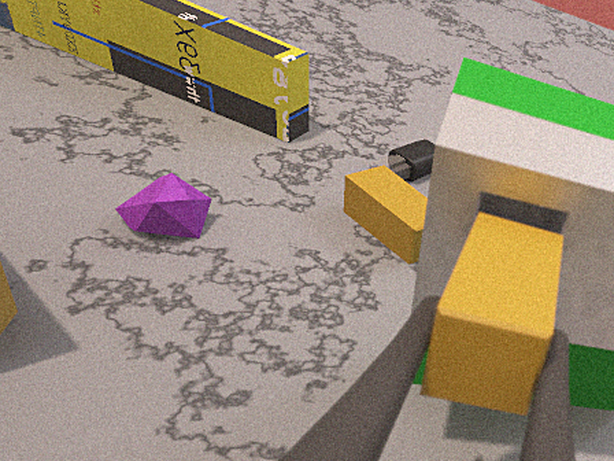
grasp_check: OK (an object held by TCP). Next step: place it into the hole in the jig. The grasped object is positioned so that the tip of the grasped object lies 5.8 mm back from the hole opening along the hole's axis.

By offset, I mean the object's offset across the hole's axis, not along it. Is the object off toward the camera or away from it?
away
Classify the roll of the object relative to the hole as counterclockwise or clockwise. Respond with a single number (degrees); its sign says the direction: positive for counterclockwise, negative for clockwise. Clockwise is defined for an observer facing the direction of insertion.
0
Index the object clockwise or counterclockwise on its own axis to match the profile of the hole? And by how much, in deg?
0°
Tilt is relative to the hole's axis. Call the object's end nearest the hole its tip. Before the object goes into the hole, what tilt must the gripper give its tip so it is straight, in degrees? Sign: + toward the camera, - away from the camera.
+12°
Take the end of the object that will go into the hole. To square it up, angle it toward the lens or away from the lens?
Toward the lens
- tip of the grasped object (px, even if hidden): x=513, y=258
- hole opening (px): x=516, y=237
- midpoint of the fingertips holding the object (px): x=498, y=320
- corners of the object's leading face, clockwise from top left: x=482, y=214, x=559, y=236, x=540, y=299, x=467, y=280
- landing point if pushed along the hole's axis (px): x=514, y=244
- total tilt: 12°
